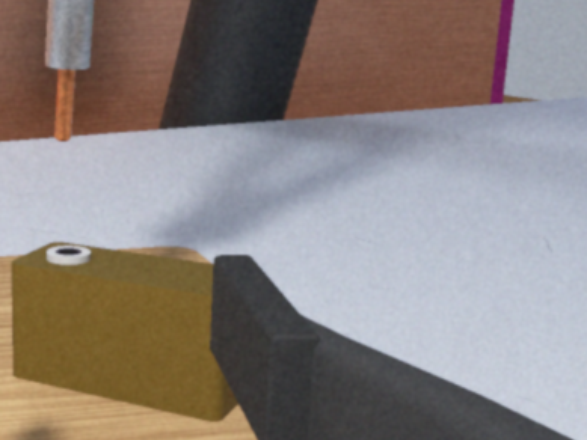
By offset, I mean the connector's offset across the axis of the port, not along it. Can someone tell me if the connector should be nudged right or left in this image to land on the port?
It should be nudged right.
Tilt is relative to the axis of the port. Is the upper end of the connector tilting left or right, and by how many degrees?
Right, 4 degrees
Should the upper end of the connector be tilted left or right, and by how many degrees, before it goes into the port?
Left, 4 degrees
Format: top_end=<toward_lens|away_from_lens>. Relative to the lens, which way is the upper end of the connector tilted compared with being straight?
top_end=toward_lens
